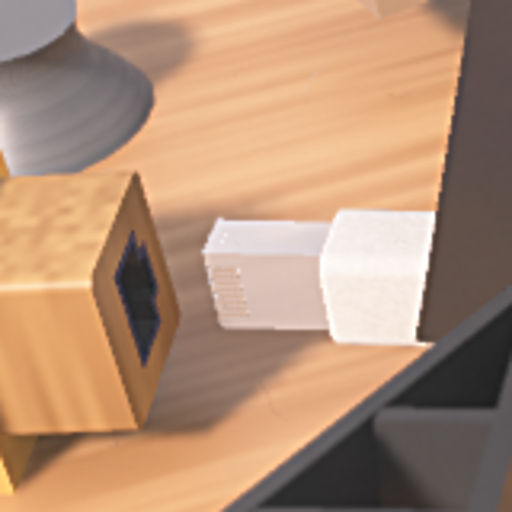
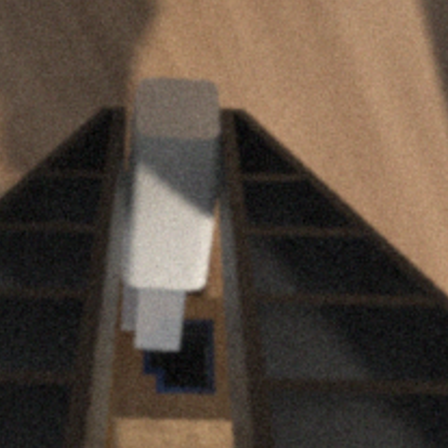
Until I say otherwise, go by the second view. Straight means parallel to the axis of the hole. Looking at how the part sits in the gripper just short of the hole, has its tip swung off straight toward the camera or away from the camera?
Its tip has swung 2° toward the camera.
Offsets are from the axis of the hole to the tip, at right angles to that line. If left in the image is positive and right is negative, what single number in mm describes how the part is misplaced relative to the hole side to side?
+4.6 mm
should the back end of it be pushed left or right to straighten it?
left
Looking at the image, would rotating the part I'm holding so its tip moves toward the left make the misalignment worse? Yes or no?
Yes
